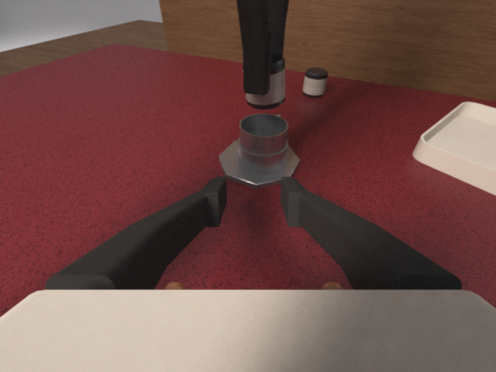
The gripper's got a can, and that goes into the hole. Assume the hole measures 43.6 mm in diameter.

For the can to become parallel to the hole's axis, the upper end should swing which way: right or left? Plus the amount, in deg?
Right, 6°

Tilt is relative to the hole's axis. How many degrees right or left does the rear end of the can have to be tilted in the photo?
6° right.

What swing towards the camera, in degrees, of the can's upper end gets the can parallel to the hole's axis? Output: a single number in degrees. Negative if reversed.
-2

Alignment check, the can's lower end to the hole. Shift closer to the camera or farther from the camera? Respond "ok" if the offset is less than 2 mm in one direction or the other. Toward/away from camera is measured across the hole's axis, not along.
ok
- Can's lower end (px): [265, 101]
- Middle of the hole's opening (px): [263, 124]
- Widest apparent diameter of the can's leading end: 34 px
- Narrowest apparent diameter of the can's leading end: 15 px
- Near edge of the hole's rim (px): [263, 136]
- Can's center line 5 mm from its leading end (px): [265, 96]
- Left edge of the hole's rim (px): [240, 123]
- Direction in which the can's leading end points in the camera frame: [0.09, 0.72, 0.69]
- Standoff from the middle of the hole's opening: 22.0 mm
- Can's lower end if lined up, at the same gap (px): [264, 101]
